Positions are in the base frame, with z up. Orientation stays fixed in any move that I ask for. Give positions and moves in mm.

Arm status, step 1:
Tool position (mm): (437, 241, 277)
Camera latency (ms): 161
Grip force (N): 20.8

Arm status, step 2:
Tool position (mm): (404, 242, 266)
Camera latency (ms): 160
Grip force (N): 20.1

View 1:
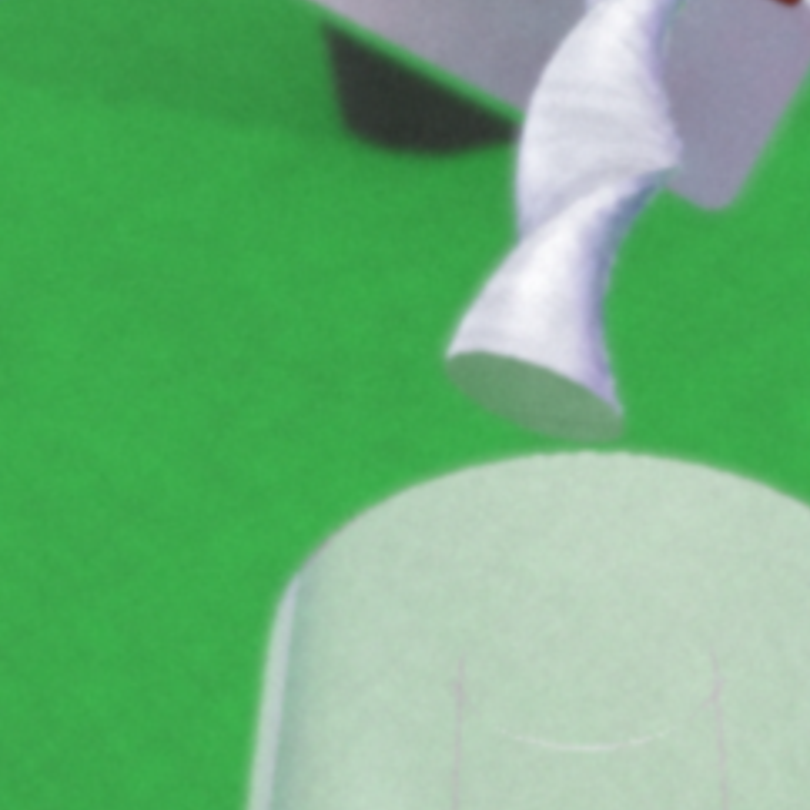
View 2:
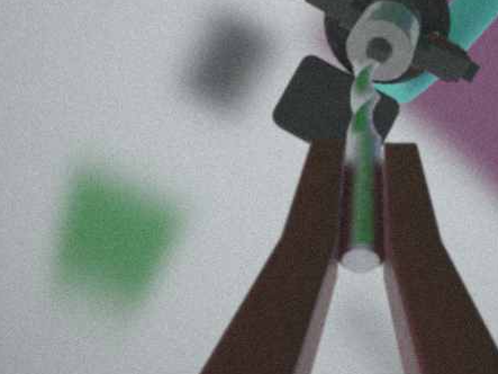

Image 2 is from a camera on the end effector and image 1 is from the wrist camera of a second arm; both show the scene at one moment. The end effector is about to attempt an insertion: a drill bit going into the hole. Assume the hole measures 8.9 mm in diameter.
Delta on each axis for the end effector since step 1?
(-33, 1, -11)
